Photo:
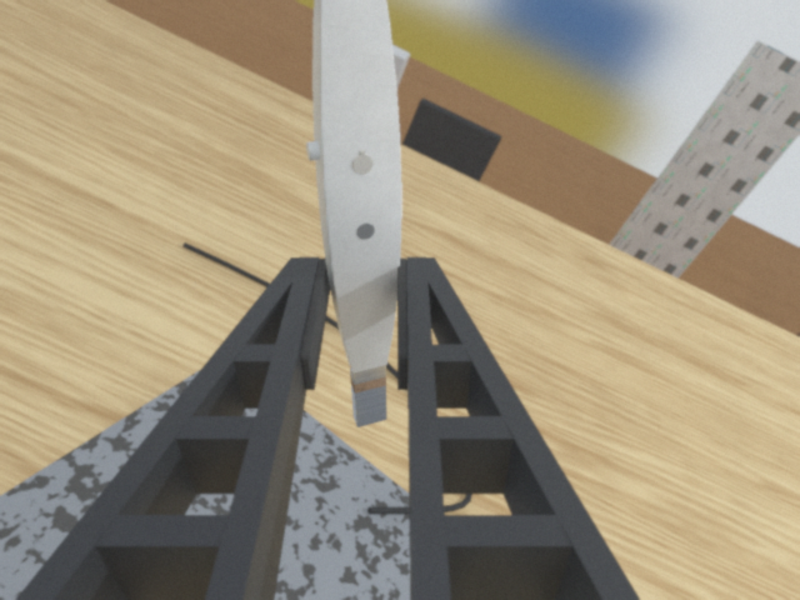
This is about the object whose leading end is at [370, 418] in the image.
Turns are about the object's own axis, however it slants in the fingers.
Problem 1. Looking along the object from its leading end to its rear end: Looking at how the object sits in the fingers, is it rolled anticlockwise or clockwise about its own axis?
clockwise
